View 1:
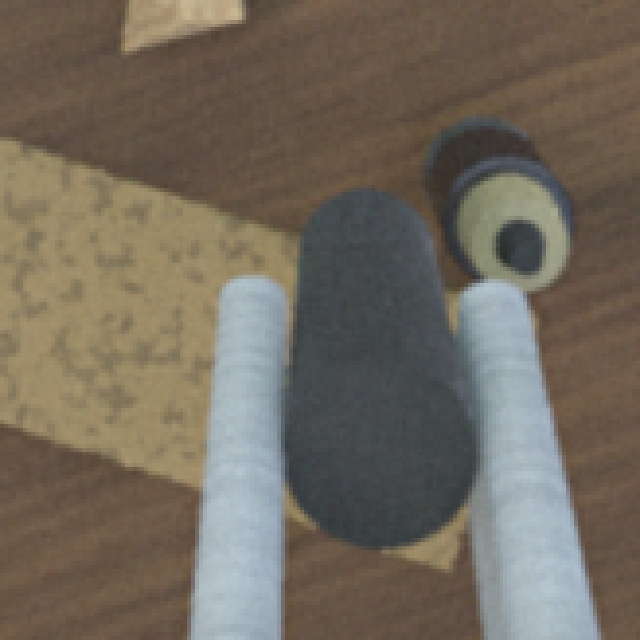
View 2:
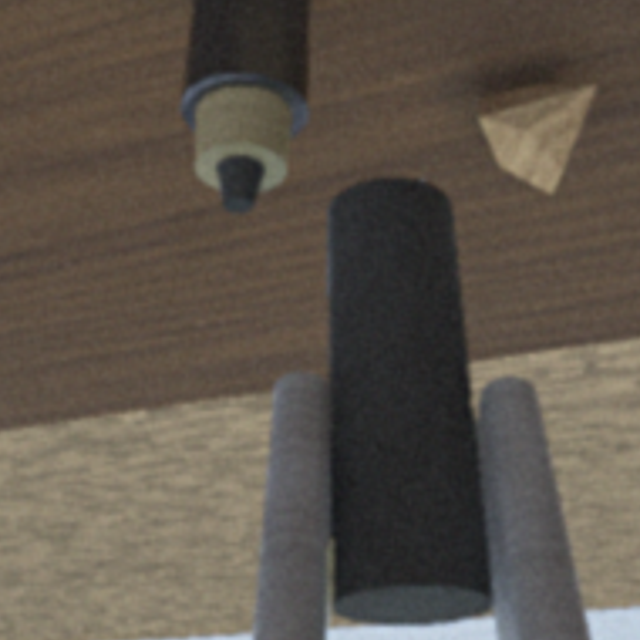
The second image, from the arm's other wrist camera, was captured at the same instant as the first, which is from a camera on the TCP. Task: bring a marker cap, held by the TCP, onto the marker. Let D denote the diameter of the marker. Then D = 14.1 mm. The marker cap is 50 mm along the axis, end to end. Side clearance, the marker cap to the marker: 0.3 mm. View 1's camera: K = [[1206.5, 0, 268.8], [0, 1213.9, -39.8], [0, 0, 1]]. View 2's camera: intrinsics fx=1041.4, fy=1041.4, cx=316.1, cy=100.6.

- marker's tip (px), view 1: (527, 259)
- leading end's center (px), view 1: (365, 254)
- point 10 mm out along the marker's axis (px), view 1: (542, 287)
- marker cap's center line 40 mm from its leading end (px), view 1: (375, 403)
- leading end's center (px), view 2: (389, 211)
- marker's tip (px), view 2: (238, 206)
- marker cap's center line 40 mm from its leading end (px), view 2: (407, 514)
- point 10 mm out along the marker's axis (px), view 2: (234, 272)
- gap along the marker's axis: 0 mm
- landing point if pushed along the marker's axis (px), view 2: (389, 208)
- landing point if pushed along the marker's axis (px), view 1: (365, 252)
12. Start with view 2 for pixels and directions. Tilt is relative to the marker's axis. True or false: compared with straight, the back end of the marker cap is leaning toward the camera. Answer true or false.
true
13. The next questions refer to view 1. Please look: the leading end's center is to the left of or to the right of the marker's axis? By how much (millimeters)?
left, 19 mm
